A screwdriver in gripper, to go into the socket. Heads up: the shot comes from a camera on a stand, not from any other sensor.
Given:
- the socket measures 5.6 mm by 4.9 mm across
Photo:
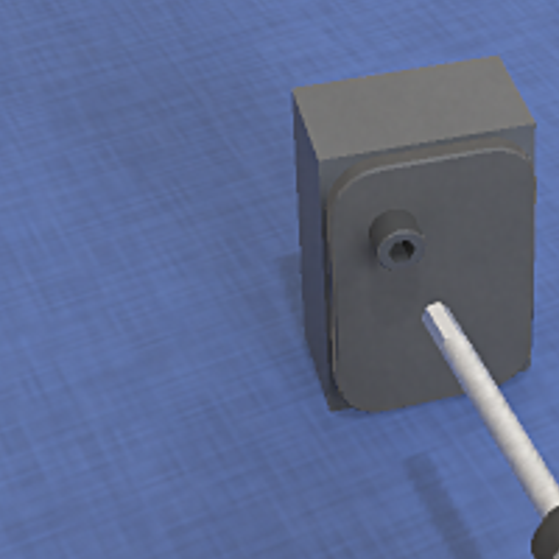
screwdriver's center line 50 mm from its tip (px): [547, 498]
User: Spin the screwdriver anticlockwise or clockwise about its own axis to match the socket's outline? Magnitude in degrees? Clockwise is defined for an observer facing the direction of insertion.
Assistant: Unclear from this view: probably between 30° clockwise and 2° anticlockwise. A closer look or another angle would help.
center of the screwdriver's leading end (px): [434, 312]
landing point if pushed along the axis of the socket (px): [402, 235]
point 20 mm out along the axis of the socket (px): [428, 317]
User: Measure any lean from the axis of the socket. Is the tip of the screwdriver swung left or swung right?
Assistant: It's swung left.
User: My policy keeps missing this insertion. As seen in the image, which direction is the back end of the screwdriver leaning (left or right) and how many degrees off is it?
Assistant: Right, 6 degrees
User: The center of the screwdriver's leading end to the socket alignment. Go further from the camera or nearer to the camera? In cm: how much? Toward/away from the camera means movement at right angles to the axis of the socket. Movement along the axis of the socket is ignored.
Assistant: further, 0.4 cm
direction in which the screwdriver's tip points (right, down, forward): [-0.44, -0.45, 0.78]
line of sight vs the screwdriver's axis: 44°
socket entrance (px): [401, 251]
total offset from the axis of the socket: 0.4 cm
